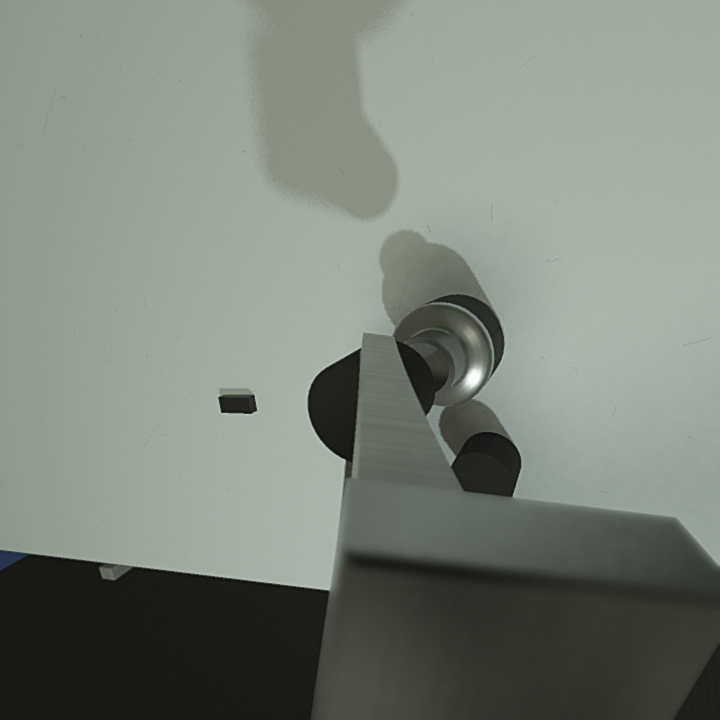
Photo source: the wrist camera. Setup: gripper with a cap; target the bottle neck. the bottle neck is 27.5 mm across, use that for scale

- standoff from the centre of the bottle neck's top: 39.0 mm
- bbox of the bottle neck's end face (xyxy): [393, 338, 453, 398]
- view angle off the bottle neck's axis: 24 degrees
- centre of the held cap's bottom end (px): (390,384)
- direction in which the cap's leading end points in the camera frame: [0.45, -0.28, 0.85]
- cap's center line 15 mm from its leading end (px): (372,399)
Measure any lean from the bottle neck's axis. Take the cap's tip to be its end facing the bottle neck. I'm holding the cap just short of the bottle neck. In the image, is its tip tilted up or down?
Up
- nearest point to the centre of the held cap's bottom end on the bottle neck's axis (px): (388,397)
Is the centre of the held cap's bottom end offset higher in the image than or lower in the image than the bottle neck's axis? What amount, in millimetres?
4.8 mm higher
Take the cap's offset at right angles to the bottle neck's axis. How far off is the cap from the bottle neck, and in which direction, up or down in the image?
4.8 mm up
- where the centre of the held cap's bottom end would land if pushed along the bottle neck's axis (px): (425,358)
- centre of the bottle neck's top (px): (422,368)
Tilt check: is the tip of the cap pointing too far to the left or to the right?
right
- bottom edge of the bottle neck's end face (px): (421,398)
